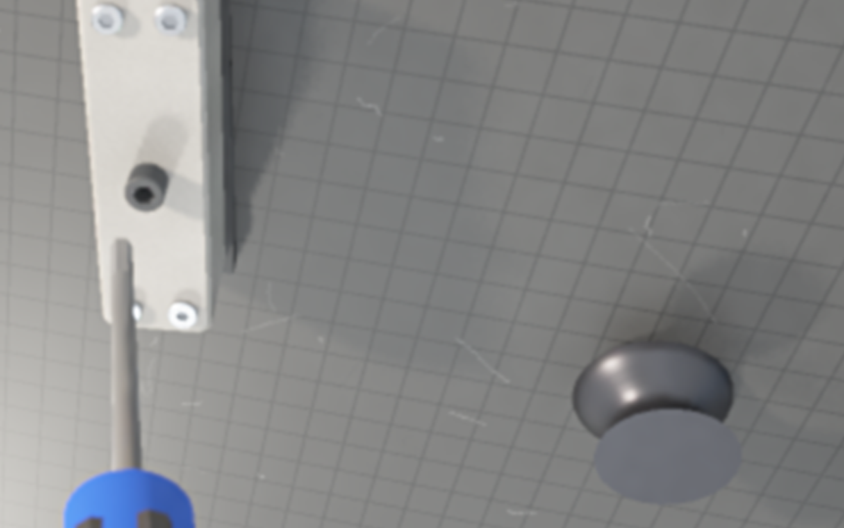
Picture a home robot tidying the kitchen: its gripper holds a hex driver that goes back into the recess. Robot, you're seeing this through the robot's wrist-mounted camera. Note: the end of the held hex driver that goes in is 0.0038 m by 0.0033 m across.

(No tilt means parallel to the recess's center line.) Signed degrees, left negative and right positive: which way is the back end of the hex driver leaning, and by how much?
+11°
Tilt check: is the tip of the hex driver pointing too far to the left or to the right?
left
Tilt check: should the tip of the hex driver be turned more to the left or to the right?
right
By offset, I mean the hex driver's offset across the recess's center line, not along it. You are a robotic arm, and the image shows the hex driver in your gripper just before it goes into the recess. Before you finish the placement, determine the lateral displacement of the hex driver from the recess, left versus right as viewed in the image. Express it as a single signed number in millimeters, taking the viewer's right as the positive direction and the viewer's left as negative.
-1 mm
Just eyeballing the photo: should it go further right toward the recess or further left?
It should go further right.
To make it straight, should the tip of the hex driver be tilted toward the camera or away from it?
The tip should be tilted 4° toward the camera.
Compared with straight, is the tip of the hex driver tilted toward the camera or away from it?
The tip is tilted 4° away from the camera.
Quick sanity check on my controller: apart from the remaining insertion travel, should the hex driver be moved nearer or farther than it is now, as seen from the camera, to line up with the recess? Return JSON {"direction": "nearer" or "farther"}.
{"direction": "farther"}
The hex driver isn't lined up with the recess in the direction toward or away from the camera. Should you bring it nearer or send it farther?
Farther
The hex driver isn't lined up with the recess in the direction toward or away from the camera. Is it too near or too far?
Too near
